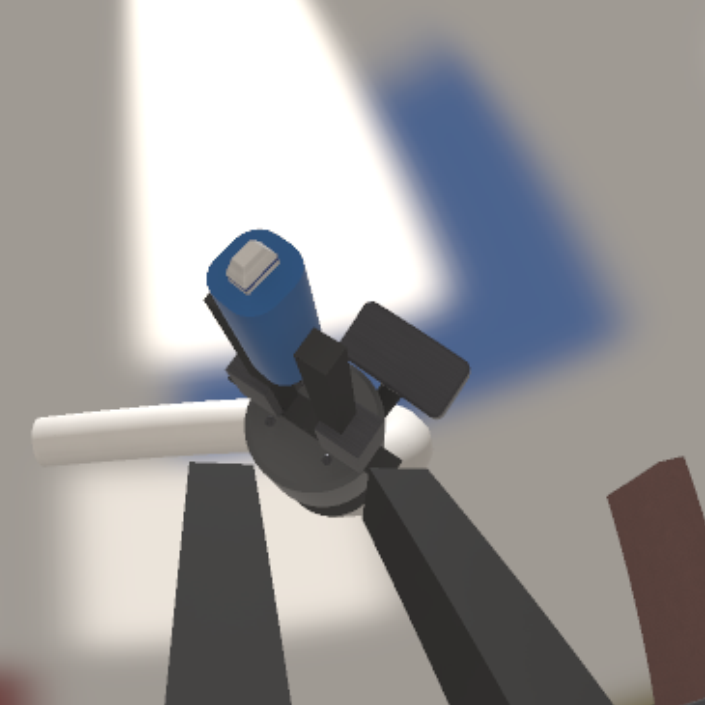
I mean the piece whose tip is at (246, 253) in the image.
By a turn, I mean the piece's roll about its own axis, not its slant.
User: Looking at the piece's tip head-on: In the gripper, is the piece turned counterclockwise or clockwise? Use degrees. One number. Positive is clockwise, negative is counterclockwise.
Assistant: +8
